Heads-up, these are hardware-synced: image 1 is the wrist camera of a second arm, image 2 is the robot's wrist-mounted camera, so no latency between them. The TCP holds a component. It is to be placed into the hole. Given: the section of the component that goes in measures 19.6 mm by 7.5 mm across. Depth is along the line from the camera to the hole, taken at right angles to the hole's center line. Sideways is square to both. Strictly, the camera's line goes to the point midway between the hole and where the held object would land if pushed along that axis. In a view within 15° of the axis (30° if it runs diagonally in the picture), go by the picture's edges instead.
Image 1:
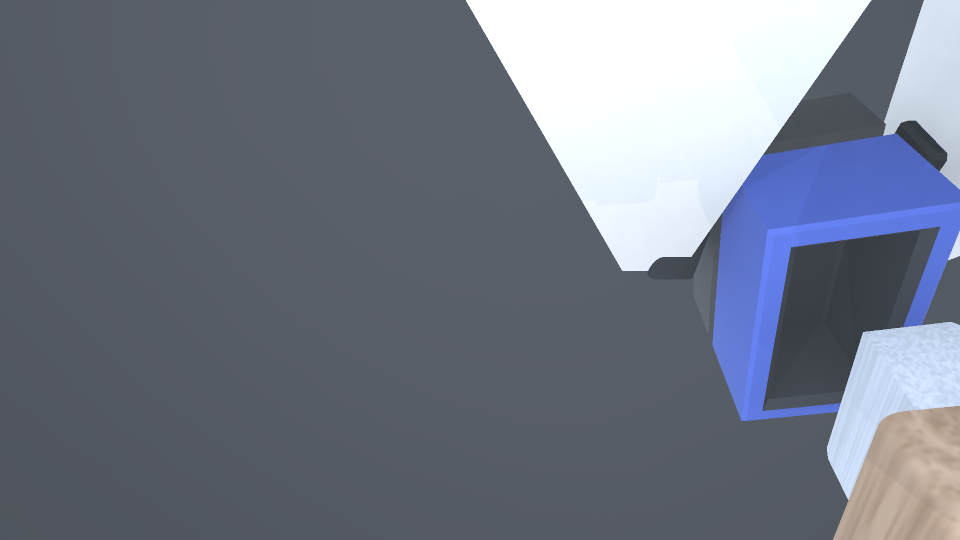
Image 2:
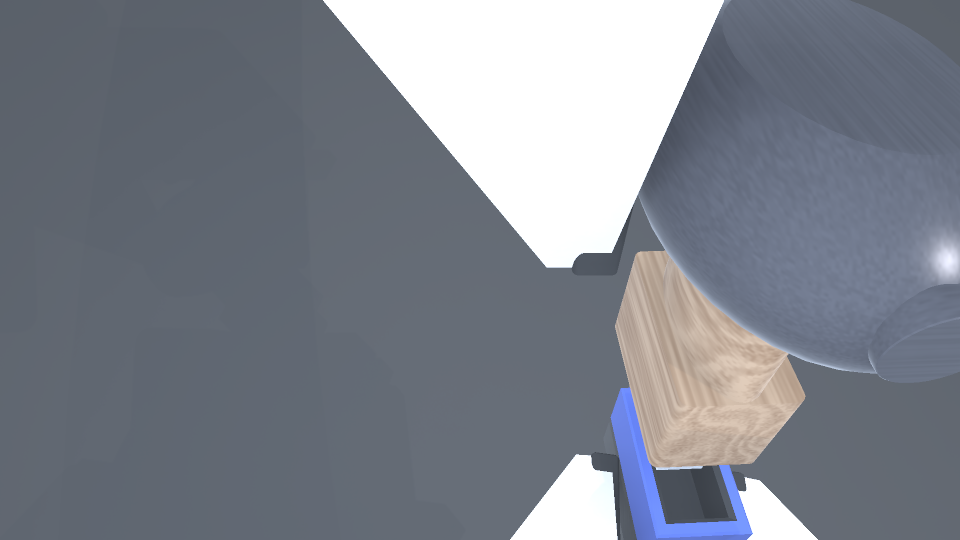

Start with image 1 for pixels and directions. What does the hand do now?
Shift the component 6 mm towards the camera. Then push it straight in.
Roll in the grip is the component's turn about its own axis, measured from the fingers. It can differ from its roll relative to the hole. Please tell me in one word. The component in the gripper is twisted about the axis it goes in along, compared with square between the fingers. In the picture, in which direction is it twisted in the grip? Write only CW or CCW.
CCW
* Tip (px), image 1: [881, 392]
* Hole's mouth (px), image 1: [838, 332]
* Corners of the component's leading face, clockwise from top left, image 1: [863, 332], [950, 321], [897, 441], [826, 448]
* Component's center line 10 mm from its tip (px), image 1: [941, 486]
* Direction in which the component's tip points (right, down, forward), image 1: [0.02, -0.65, 0.76]
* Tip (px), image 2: [663, 418]
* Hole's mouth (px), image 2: [681, 453]
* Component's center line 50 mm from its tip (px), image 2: [764, 211]
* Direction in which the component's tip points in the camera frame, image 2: [0.00, 0.67, 0.74]
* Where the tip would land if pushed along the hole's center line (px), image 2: [657, 429]
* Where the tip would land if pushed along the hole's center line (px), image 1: [861, 360]
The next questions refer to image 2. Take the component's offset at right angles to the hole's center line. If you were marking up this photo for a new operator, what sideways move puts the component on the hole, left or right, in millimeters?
Right, 5 mm
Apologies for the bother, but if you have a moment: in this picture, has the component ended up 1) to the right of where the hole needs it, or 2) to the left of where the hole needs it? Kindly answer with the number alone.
2
